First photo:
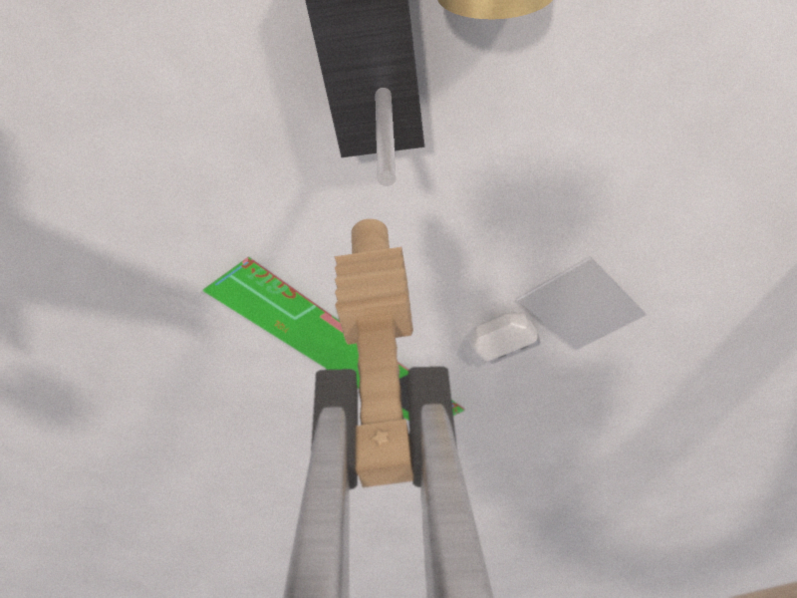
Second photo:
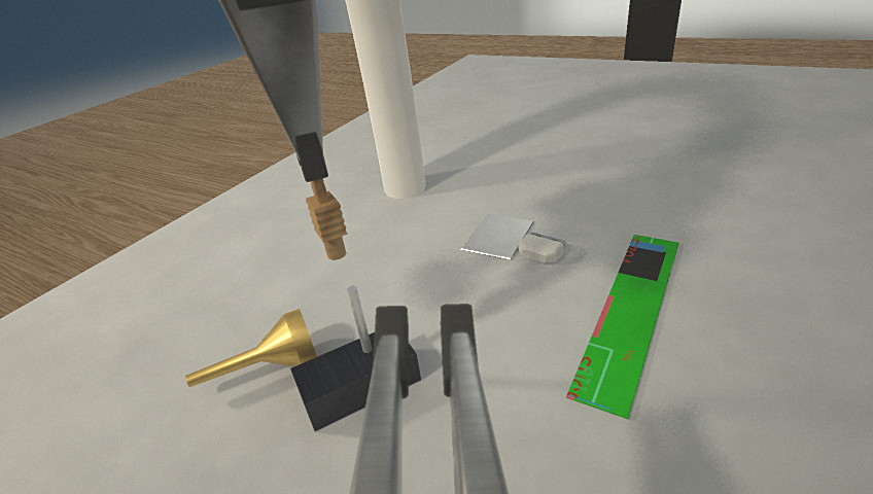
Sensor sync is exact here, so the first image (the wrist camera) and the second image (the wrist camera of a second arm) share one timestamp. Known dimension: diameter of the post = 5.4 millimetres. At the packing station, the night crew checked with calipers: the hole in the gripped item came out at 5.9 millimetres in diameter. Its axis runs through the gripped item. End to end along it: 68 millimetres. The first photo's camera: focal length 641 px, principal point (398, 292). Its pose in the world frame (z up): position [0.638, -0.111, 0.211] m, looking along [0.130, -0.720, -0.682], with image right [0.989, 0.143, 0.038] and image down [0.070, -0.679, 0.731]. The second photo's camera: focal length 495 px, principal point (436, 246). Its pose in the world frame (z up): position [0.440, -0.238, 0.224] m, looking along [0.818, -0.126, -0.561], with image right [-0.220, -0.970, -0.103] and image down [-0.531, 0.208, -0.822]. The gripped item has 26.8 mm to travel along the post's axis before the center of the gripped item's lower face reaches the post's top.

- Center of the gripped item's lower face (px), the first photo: (369, 232)
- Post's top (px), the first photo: (386, 178)
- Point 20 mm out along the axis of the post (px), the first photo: (388, 224)
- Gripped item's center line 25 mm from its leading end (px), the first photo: (374, 304)
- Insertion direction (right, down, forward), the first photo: [-0.04, -0.73, 0.68]
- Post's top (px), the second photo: (351, 288)
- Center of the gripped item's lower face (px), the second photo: (337, 255)
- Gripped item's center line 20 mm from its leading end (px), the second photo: (327, 220)
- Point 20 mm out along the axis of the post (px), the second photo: (344, 259)
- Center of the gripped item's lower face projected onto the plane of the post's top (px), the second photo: (347, 296)
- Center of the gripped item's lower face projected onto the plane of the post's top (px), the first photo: (368, 169)

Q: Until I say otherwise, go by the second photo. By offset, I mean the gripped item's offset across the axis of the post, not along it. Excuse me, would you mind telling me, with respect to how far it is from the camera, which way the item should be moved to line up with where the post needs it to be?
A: Farther from the camera

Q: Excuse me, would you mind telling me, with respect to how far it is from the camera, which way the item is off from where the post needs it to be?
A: Too near the camera

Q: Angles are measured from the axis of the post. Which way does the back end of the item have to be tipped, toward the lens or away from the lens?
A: Toward the lens
